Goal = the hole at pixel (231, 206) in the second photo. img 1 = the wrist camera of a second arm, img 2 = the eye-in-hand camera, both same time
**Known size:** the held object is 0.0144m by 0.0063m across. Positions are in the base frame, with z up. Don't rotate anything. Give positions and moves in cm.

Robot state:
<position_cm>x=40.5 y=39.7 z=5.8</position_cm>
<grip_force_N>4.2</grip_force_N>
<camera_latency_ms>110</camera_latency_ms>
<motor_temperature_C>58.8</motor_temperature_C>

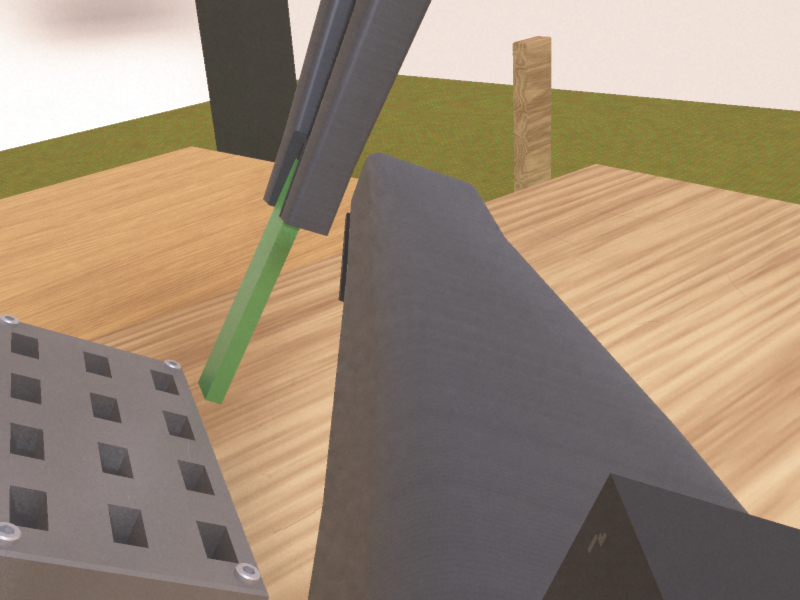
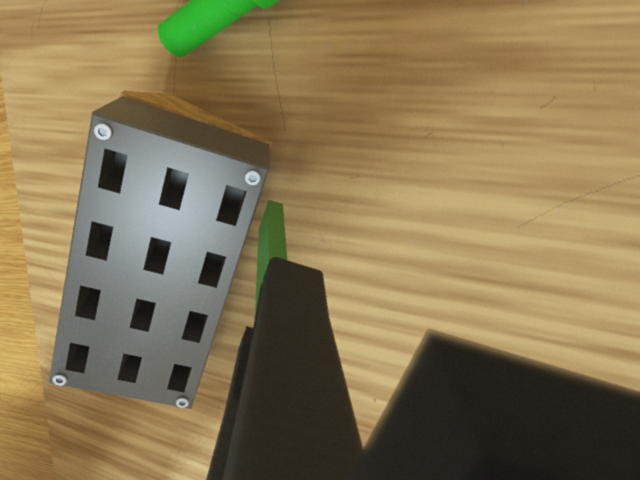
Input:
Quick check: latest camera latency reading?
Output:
110 ms
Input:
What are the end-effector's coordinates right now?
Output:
x=40.5 y=39.7 z=5.8
